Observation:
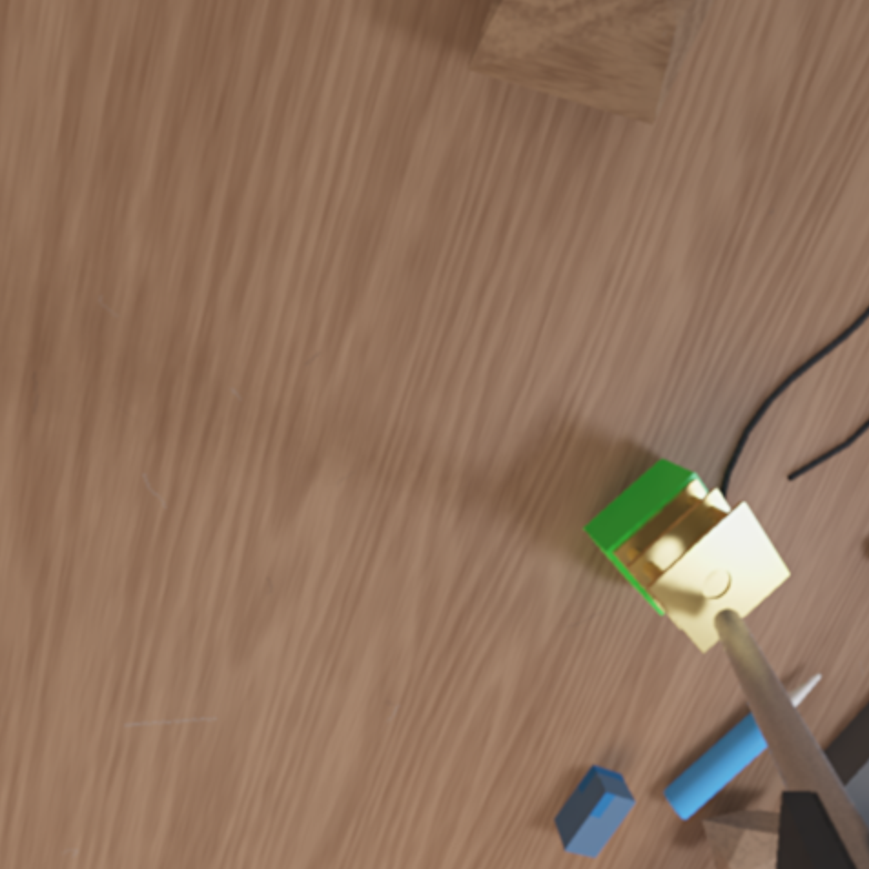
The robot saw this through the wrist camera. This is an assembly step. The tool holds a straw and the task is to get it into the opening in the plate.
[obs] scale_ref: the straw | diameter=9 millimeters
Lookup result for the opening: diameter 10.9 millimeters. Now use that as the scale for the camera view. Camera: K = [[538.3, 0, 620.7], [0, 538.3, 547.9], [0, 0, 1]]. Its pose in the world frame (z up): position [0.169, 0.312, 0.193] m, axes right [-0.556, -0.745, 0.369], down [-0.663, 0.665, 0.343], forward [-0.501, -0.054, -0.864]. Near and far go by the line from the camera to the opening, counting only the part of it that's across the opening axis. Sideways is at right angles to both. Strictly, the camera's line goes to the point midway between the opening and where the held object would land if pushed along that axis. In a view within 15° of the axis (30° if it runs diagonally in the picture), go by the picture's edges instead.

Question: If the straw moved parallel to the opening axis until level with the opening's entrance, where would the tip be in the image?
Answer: [713, 610]
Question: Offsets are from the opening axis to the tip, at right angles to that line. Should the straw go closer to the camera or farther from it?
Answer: Closer
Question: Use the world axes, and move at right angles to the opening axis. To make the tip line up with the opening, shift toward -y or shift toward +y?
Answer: -y
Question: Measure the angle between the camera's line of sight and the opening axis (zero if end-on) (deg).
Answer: 40°
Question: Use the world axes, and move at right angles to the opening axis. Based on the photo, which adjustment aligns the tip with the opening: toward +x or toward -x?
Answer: +x
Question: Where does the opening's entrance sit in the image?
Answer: [717, 584]
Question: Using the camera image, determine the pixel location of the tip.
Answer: [727, 621]
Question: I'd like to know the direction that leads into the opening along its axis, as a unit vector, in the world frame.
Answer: [0.00, 0.00, -1.00]
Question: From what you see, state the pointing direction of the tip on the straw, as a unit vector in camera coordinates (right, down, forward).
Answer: [0.00, -0.24, 0.97]
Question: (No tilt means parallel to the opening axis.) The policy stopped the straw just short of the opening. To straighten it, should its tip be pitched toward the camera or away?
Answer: Its tip should be pitched toward the camera.
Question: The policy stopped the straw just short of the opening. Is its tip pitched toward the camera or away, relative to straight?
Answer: Its tip is pitched away from the camera.
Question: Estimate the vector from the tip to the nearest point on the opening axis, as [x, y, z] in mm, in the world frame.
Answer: [7.0, -5.9, 0.0]
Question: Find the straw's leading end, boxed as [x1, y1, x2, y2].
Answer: [712, 607, 741, 634]
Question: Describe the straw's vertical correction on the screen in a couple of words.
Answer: Move it up
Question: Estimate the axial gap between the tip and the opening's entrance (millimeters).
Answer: 8.0 mm
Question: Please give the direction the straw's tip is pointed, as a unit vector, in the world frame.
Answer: [-0.33, -0.21, -0.92]
